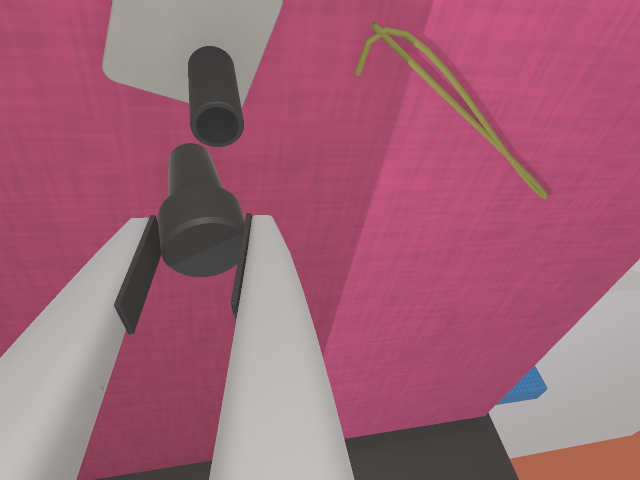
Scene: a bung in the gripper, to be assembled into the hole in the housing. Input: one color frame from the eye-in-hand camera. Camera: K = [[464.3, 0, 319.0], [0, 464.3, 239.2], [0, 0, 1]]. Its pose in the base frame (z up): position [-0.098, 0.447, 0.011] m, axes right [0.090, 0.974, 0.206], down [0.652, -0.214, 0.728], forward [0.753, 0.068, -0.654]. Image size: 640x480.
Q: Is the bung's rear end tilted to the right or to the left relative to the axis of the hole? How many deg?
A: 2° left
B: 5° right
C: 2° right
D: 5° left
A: B

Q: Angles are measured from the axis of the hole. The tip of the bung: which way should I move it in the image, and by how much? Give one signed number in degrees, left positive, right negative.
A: -5°
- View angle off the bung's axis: 37°
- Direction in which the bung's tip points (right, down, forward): [-0.29, -0.71, 0.64]
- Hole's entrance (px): (217, 125)
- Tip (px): (190, 160)
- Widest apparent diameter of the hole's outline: 43 px
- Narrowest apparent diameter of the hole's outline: 36 px

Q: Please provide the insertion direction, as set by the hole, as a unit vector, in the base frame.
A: [0.00, 0.00, -1.00]
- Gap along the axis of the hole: 37.5 mm

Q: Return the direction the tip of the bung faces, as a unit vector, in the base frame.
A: [-0.01, -0.09, -1.00]

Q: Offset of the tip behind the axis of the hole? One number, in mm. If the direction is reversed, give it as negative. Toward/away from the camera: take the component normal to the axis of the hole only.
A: -13.3
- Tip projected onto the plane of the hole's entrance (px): (187, 93)
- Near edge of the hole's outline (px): (216, 107)
